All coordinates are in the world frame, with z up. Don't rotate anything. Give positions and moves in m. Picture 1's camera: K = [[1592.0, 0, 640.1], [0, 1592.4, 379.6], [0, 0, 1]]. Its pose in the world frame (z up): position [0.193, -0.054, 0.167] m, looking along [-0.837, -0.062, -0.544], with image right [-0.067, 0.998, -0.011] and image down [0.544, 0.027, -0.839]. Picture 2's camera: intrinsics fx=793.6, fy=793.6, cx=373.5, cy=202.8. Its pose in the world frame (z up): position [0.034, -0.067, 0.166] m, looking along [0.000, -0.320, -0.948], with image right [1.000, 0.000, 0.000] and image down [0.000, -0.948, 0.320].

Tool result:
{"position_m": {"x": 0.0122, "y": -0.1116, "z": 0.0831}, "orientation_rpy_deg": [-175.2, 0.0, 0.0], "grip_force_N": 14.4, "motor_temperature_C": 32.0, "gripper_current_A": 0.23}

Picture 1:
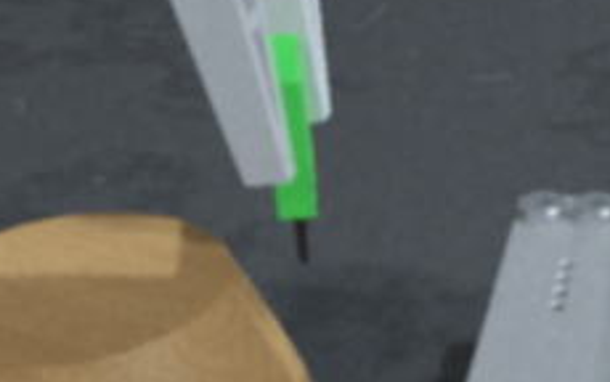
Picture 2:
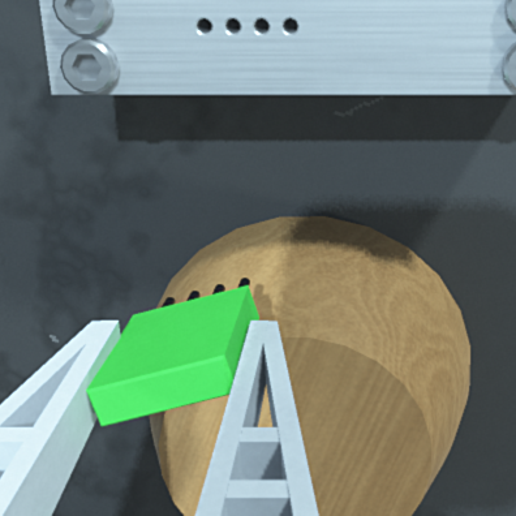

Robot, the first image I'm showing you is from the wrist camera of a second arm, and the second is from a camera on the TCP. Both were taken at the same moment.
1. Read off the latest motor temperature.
32.0 C
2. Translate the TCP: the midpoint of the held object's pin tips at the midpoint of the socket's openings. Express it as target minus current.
{"x": 0.0068, "y": 0.0347, "z": -0.0018}
